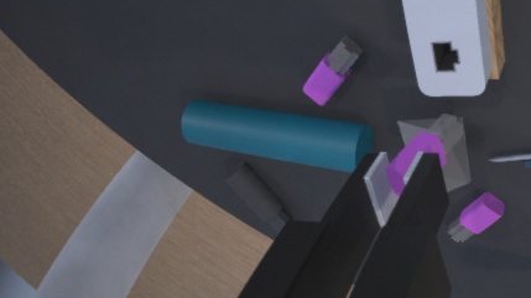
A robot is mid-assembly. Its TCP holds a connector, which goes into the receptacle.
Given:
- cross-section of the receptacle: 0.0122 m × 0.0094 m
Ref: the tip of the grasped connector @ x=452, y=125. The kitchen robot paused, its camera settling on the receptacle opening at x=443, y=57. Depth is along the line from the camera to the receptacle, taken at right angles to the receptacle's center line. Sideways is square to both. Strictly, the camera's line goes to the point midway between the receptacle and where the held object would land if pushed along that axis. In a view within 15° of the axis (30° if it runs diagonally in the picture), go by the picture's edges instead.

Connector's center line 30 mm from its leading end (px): x=411, y=170
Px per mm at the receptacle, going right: 2.5
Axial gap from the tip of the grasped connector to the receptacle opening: 0.0012 m
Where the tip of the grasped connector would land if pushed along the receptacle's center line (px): x=453, y=123
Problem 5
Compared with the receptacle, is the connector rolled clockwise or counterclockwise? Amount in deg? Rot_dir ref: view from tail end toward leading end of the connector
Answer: Counterclockwise, 1 degree
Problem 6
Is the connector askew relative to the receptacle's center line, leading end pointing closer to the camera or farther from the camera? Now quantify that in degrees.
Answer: Closer, 11 degrees
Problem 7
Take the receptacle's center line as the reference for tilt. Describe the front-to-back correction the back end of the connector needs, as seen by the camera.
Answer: Leaning toward the camera
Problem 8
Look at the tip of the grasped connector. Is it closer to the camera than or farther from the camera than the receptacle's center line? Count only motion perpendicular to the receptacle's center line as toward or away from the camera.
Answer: Farther
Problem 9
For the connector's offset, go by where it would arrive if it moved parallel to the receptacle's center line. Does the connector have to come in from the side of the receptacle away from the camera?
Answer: Yes
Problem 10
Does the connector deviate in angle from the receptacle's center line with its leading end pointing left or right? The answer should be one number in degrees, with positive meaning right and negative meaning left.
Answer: 16
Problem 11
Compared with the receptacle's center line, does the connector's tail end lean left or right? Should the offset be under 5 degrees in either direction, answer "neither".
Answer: Left
